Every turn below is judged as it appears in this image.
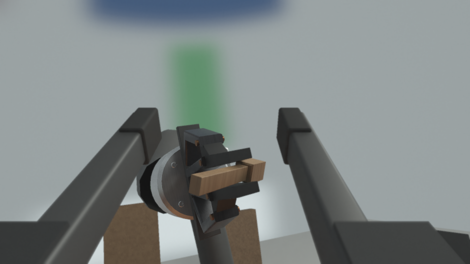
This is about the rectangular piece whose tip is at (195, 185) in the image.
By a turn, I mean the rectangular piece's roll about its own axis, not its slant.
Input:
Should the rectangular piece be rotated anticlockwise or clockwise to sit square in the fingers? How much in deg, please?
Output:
Anticlockwise, 24°
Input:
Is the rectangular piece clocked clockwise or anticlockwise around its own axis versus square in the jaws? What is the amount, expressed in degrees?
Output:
Clockwise, 24°
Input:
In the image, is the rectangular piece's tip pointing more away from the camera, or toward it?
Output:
Toward
